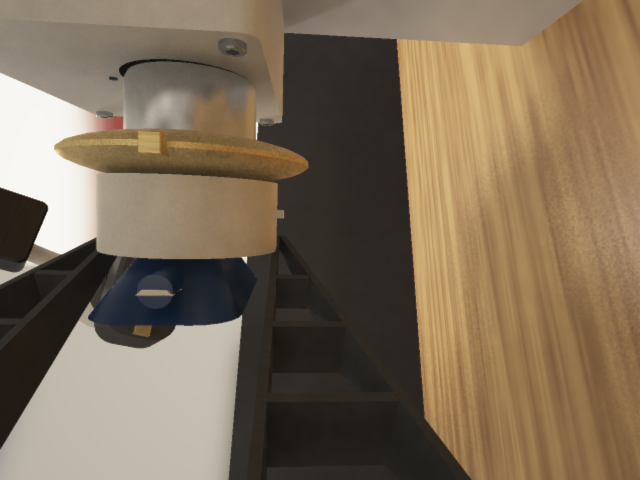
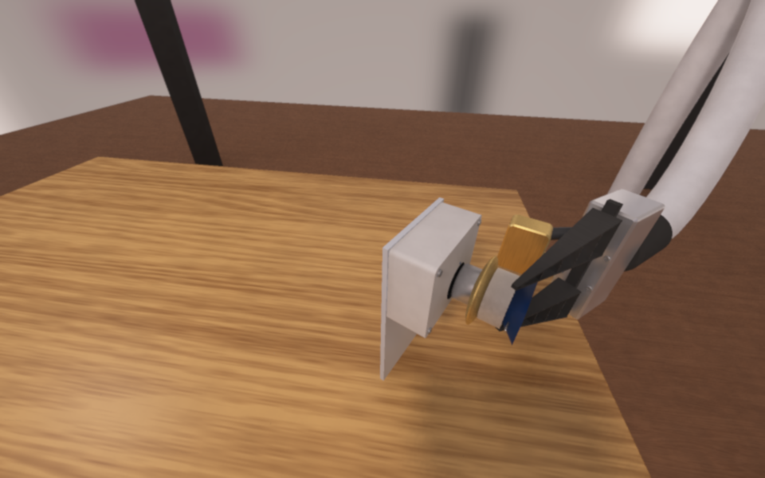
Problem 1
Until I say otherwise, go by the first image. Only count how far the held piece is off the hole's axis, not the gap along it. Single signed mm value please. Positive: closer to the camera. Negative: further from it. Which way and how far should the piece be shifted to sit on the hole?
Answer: -4.8
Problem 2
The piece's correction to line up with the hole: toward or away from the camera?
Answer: Away
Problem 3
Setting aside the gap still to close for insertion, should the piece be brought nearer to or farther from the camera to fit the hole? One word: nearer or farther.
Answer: farther
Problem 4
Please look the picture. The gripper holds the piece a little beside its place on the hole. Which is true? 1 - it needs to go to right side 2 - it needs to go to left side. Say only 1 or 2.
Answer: 2
